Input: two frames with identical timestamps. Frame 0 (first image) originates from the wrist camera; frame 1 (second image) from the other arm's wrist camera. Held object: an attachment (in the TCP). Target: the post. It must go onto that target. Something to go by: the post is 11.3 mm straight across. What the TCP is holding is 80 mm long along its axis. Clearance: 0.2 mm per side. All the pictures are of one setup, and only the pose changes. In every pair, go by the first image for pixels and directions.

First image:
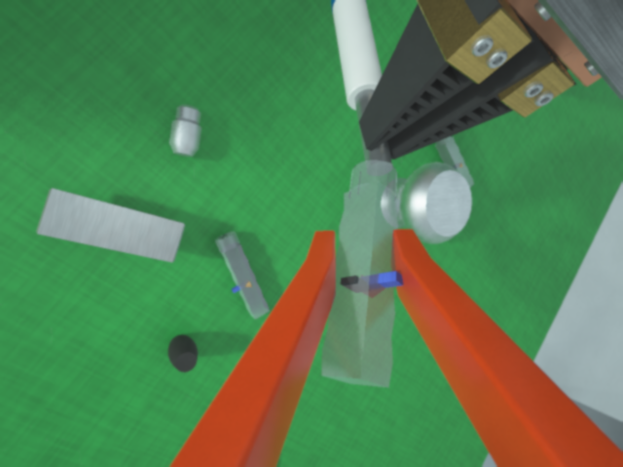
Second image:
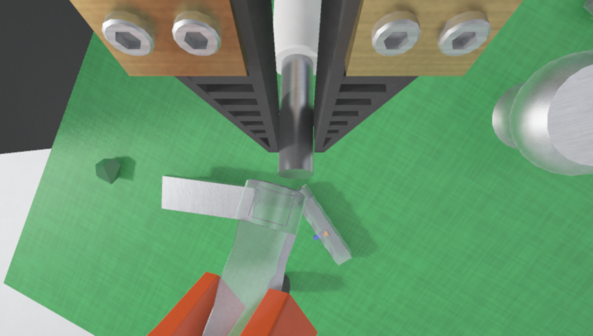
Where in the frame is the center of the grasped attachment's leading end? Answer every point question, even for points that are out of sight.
(374, 174)

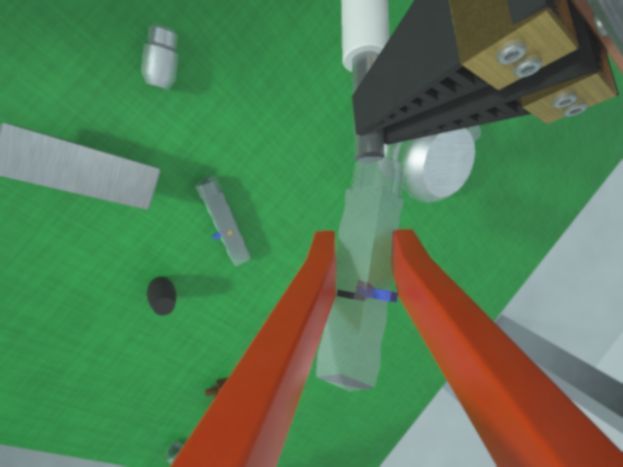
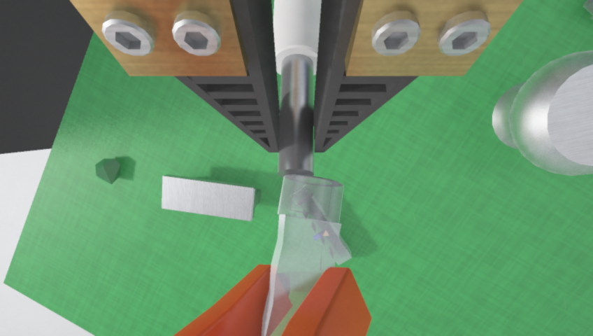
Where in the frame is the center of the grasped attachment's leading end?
(379, 165)
